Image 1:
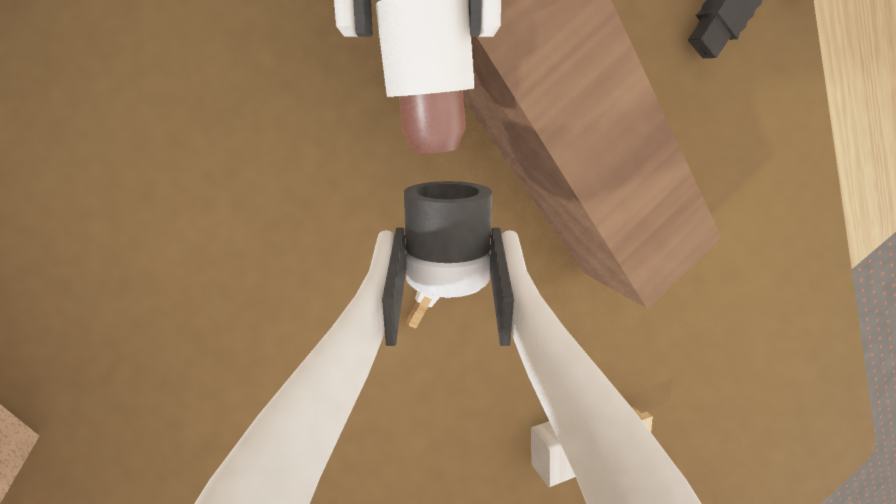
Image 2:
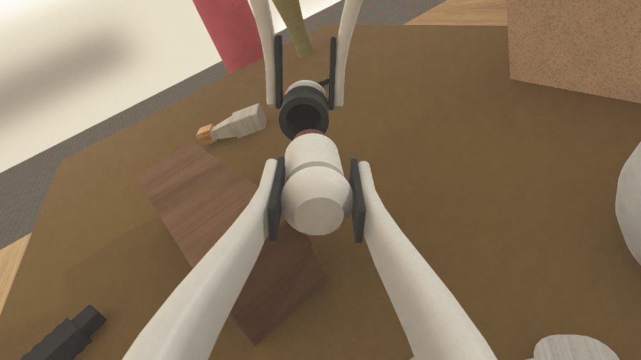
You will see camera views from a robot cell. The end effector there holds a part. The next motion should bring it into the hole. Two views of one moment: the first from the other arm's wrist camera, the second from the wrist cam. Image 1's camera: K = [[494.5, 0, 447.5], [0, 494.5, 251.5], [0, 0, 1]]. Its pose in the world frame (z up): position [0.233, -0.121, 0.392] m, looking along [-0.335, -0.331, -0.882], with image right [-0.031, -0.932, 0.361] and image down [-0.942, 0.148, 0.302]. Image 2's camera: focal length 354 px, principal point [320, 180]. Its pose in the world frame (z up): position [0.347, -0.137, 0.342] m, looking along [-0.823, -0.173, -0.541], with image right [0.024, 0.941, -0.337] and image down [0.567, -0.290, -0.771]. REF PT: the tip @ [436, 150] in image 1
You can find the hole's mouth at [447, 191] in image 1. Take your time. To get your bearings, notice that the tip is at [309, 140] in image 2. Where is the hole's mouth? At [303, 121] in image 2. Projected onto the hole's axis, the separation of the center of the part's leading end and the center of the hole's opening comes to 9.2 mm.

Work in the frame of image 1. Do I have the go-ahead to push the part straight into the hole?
Not yet. Tilt the part's rear end 5 degrees right, pivoting on its tip. Move the part 2.8 mm right and 4.5 mm toward the camera. Then push it straight in.
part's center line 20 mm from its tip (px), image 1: [427, 63]
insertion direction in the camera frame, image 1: [0.00, 0.93, 0.36]
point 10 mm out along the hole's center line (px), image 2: [302, 131]
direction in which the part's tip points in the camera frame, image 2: [-0.08, -0.57, 0.82]
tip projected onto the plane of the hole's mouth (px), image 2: [310, 130]
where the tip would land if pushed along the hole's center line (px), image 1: [436, 186]

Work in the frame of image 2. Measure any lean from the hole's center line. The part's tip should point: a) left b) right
b
